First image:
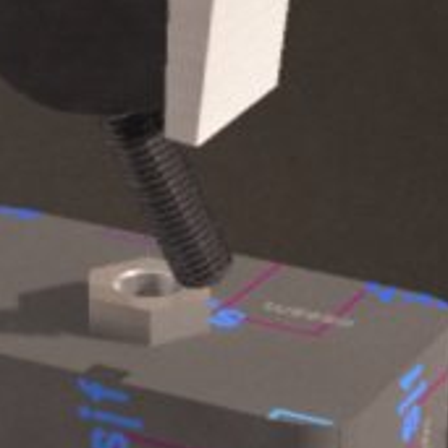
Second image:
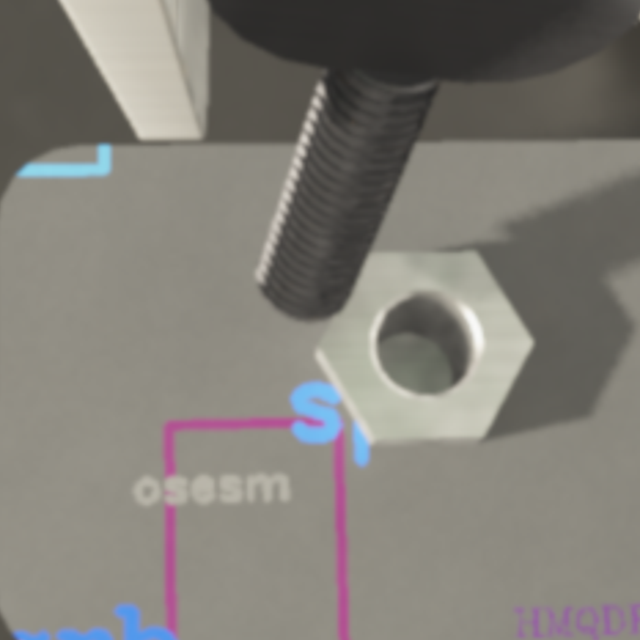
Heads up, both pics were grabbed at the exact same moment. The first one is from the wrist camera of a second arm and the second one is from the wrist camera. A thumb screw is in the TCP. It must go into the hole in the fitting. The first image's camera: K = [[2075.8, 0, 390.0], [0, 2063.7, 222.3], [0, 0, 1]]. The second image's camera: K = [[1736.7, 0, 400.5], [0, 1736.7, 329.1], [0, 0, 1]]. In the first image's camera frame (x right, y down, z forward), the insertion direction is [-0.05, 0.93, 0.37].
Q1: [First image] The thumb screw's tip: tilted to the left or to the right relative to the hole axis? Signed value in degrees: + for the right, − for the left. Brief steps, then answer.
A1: Tip at (204, 270)
30 mm back along its center line: (117, 83)
If it were straight, that would be at (209, 42)
The difference has a component of 91.3 px to the left
At about 8.44 px/mm, that's 91.3 / 8.44 = 10.8 mm
Its tail end leans asin(10.8 / 30) = 21° that way, so its tip points to the right
=> 21

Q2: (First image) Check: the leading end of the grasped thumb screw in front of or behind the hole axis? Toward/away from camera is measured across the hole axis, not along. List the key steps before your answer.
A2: Tip at (204, 270), hole at (149, 283)
Gap along the axis ≈ 5.5 mm
Pushed straight in, it lands at (203, 309)
Its miss has a component of 26.1 px toward the viewer
Scale that way ≈ 3.11 px/mm
Offset = 26.1 / 3.11 = 8.4 mm
=> in front

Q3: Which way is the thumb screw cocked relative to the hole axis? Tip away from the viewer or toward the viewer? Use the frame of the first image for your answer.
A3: away
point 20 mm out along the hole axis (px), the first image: (151, 139)
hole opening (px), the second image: (426, 344)
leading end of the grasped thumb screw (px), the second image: (303, 283)
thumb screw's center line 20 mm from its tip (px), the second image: (364, 122)
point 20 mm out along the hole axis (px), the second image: (451, 298)
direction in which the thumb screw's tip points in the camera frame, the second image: [-0.26, 0.54, 0.80]
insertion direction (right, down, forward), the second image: [-0.08, 0.17, 0.98]
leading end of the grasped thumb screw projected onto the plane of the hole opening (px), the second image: (302, 296)
